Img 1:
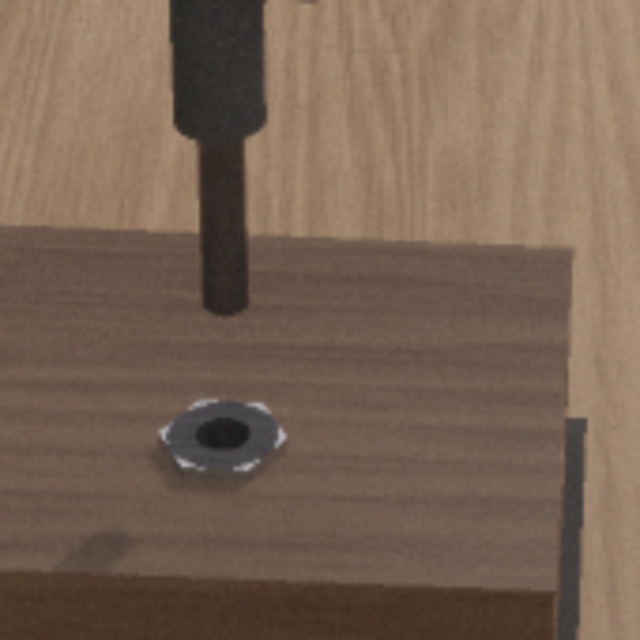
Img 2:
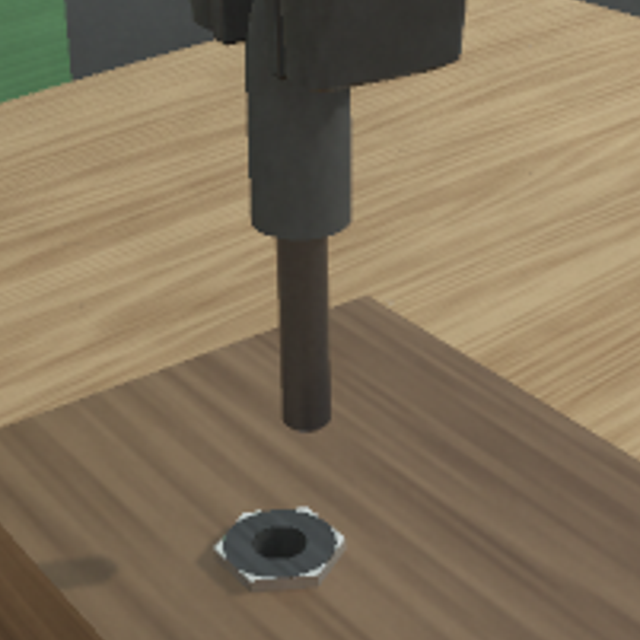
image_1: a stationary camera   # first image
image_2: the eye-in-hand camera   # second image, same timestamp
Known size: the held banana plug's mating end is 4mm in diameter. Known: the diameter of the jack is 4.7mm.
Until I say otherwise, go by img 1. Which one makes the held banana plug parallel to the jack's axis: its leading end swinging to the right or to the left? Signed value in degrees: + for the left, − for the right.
1
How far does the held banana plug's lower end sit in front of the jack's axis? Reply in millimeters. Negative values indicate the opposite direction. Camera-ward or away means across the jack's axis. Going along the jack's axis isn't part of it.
-3
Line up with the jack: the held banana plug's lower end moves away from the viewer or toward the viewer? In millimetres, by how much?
Toward, 3 mm
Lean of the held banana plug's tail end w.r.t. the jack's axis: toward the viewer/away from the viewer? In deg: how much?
Away, 2°
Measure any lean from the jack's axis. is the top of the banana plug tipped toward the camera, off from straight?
no
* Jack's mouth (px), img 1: [222, 434]
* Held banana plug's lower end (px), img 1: [226, 308]
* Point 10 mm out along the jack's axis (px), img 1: [221, 335]
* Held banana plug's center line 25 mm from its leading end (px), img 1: [217, 45]
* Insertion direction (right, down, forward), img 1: [-0.04, 0.92, 0.39]
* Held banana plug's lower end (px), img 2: [306, 424]
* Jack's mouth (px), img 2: [279, 543]
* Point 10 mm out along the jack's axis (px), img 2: [274, 443]
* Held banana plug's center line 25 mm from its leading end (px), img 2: [299, 132]
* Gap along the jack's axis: 11 mm
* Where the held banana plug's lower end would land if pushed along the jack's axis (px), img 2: [311, 528]
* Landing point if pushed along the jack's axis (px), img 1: [227, 412]
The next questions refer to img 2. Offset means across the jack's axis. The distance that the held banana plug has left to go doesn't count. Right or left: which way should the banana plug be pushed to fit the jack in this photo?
It should be pushed to the left.
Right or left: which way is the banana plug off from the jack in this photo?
It's off to the right.
